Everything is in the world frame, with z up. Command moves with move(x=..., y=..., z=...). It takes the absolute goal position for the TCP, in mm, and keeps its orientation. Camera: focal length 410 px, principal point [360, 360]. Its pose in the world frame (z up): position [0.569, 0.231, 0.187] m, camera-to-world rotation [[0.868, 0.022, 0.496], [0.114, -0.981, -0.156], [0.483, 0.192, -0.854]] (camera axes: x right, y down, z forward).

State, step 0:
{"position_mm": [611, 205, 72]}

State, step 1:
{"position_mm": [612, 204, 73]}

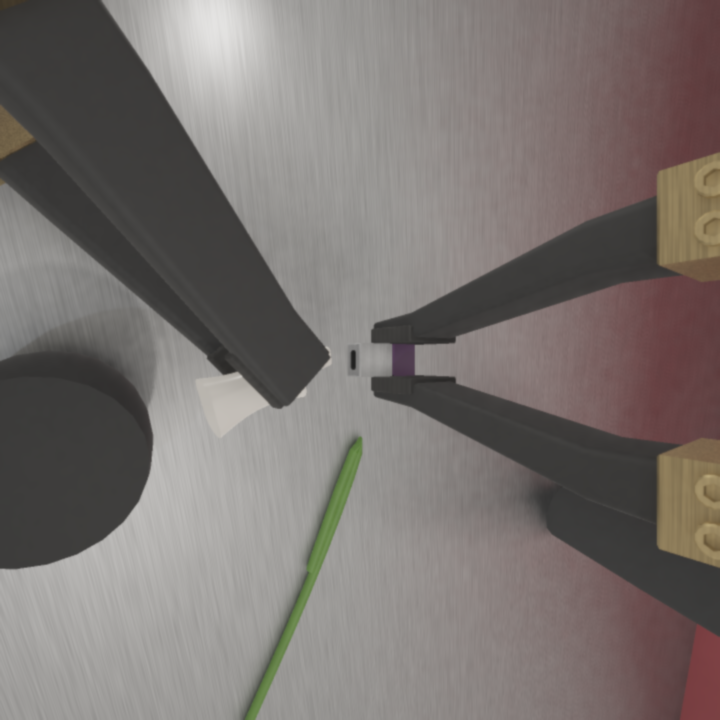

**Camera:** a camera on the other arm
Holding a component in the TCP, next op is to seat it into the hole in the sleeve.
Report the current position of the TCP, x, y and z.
[612, 204, 73]
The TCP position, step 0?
[611, 205, 72]
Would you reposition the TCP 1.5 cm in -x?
move(x=597, y=204, z=73)
